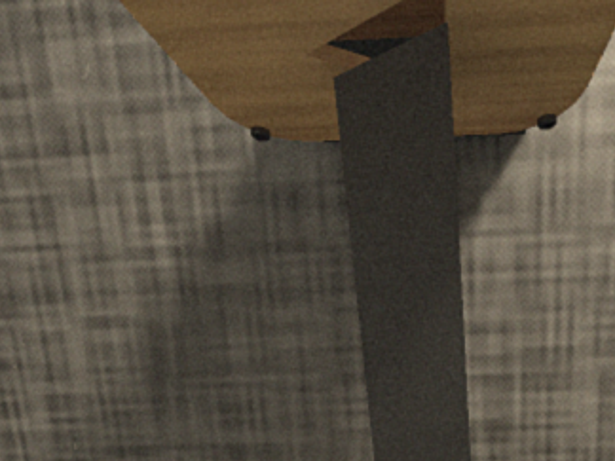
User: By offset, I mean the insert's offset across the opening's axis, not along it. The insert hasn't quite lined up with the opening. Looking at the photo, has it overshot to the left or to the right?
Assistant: It has overshot to the right.
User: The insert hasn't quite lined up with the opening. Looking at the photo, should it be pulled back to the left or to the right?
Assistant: It should be pulled back to the left.
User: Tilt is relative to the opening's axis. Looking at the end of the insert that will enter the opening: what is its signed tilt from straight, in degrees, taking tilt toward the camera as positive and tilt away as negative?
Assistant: 3°
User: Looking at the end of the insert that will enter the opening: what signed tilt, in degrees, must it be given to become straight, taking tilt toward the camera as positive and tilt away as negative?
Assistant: -3°
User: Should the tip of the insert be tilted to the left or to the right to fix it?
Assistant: The tip should be tilted to the right.
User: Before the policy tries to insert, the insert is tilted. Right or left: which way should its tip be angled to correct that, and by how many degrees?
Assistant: Right, 3 degrees
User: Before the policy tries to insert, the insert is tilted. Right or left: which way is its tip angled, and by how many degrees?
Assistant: Left, 3 degrees
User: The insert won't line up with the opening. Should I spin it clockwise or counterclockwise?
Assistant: Spin it 2° counterclockwise.
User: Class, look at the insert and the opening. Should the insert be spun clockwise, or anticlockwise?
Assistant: anticlockwise
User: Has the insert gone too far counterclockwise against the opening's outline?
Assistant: No
